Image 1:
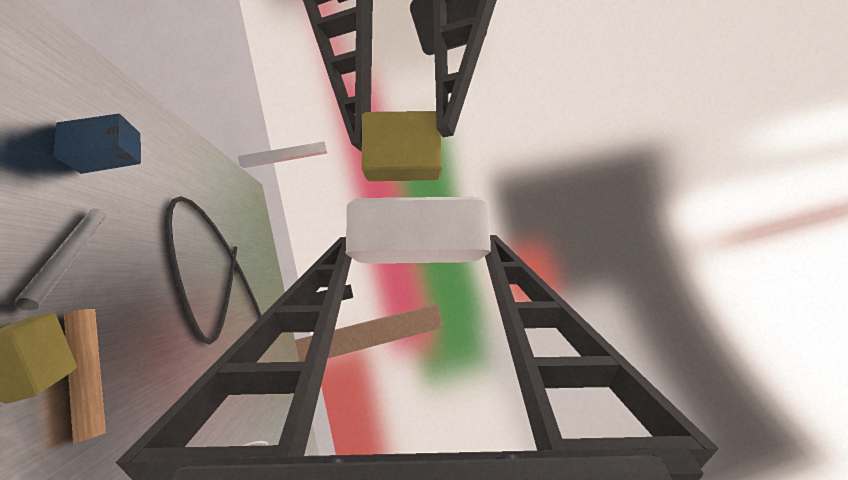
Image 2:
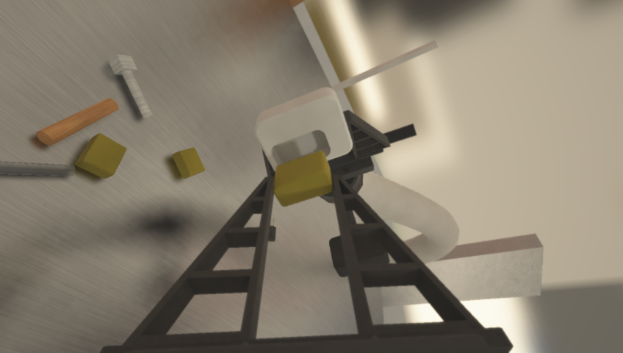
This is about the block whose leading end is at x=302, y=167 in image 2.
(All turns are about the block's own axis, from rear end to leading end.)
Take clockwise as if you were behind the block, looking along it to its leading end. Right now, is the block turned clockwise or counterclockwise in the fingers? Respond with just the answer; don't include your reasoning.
counterclockwise
